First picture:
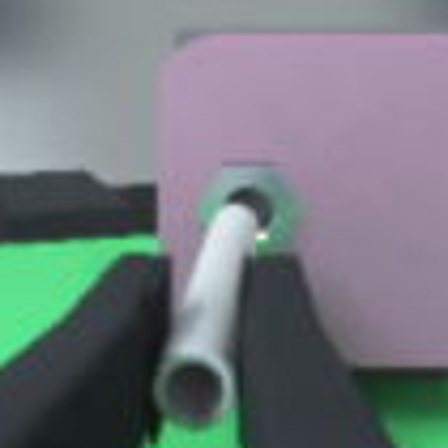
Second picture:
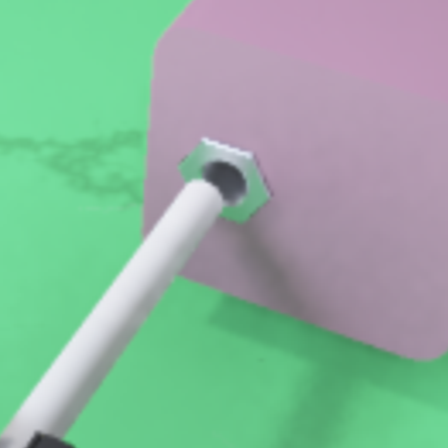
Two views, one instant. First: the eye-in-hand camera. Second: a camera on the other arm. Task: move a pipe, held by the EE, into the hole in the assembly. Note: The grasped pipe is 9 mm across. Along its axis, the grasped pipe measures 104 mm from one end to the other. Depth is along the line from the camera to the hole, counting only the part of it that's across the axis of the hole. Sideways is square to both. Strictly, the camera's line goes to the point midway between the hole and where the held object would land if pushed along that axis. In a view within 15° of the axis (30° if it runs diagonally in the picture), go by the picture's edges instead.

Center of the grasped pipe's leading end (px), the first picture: [235, 228]
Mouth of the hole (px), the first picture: [248, 212]
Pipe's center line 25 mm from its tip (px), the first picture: [229, 252]
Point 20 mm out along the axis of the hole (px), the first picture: [245, 232]
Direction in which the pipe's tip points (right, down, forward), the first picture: [0.05, 0.05, 1.00]
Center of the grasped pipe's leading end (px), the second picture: [203, 199]
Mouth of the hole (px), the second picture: [223, 183]
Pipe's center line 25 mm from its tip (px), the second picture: [153, 268]
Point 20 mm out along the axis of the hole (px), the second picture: [184, 238]
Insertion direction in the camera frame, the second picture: [0.44, -0.50, 0.75]
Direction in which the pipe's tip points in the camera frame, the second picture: [0.43, -0.48, 0.76]
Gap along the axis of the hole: 4 mm
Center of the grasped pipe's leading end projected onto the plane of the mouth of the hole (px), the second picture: [211, 188]
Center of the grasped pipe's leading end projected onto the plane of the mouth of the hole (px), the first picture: [236, 224]
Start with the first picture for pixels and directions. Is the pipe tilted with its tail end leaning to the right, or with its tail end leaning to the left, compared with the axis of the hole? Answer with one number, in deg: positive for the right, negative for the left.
0
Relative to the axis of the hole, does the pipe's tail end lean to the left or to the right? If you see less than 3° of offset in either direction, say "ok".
ok
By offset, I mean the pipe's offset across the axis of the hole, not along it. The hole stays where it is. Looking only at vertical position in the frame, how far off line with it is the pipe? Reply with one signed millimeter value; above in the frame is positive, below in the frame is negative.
-2 mm
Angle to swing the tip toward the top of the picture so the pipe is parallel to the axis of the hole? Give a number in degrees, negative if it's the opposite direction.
+1
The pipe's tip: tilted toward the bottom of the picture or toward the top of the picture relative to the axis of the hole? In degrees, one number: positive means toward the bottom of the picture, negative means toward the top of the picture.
+1
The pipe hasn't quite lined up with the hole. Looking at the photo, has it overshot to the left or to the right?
It has overshot to the left.
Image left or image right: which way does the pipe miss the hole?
Image left
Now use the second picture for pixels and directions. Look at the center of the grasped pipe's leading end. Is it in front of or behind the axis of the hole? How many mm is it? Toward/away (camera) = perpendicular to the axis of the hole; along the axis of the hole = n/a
3 mm behind
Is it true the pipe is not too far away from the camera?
No
